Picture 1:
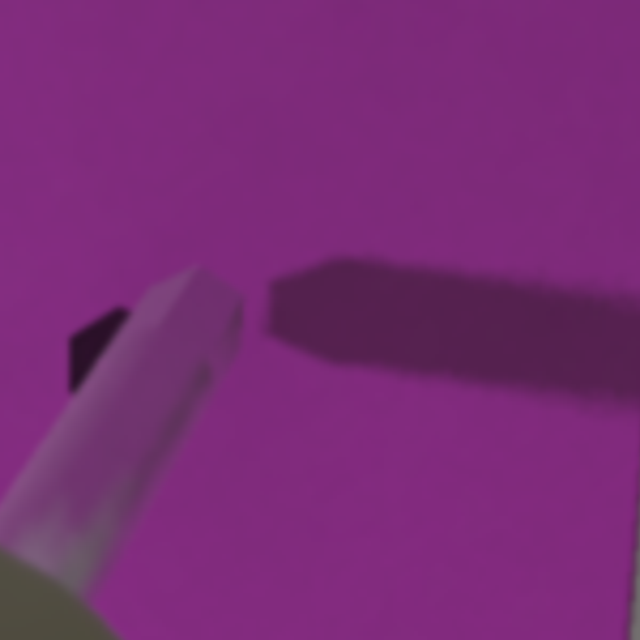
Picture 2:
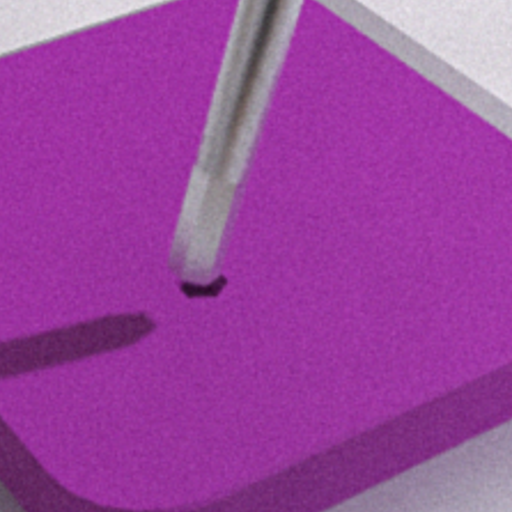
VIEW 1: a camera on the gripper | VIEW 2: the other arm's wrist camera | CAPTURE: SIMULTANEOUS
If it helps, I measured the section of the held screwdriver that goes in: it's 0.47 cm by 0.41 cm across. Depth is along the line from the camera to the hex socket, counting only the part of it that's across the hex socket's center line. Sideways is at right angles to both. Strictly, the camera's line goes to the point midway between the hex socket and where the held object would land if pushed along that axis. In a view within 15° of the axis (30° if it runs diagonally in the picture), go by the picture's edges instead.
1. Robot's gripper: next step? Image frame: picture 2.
Swing the held screwdriver's tail end 14.8° left and 11.2° to the near side, pivoting on its tip. Roll it 2.8° counterclockwise, as seen from its tail end. Shift the held screwdriver 0.8 mm right and 3.9 mm to the far side. Then slide it straight in.
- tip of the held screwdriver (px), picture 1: (196, 317)
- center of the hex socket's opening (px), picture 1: (118, 361)
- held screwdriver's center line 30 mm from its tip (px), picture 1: (54, 542)
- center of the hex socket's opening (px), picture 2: (201, 282)
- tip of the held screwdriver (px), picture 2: (191, 274)
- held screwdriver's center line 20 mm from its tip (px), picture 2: (254, 56)
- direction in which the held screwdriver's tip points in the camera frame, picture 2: [-0.25, 0.79, 0.56]
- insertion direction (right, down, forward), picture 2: [0.01, 0.69, 0.72]
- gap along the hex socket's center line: 3.9 mm
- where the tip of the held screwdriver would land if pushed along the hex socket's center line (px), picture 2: (192, 309)
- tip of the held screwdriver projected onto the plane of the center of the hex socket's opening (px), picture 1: (182, 295)
